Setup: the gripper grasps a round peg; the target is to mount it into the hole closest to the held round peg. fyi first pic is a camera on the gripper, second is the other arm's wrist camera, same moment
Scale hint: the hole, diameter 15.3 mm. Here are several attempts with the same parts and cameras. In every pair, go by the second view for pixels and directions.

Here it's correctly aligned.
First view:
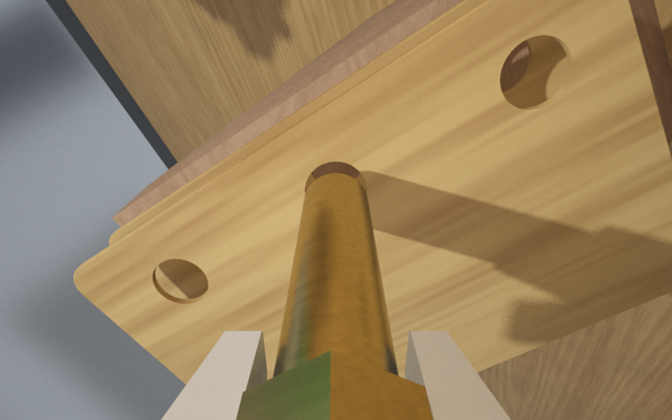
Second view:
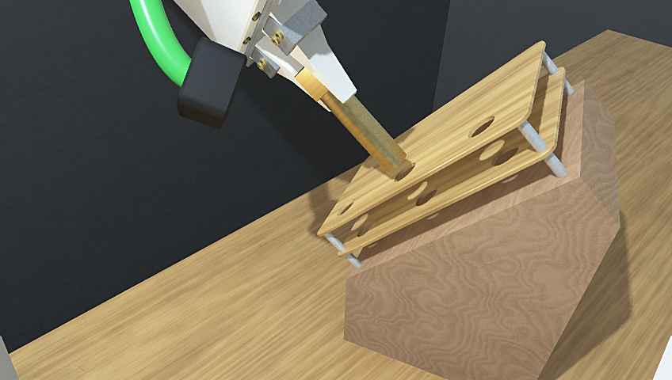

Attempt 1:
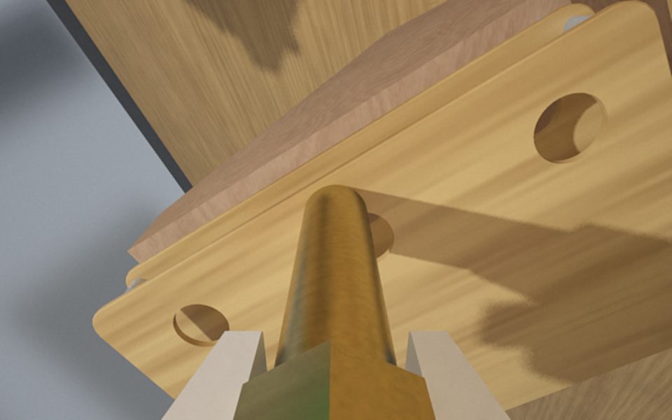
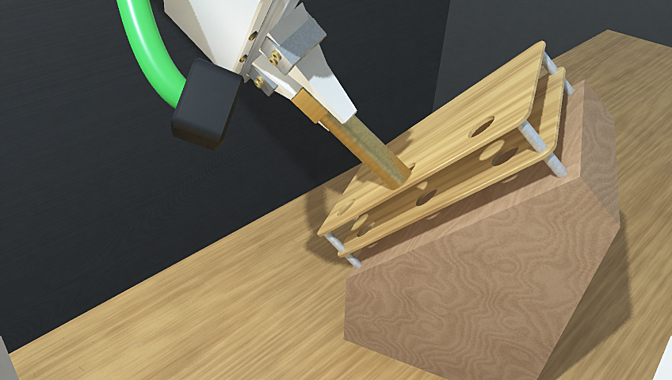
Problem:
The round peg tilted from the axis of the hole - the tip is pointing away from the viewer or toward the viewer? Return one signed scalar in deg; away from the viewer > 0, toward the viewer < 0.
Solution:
1
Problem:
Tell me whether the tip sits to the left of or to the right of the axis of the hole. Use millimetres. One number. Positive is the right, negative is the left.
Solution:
-4
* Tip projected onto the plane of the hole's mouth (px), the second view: [401, 180]
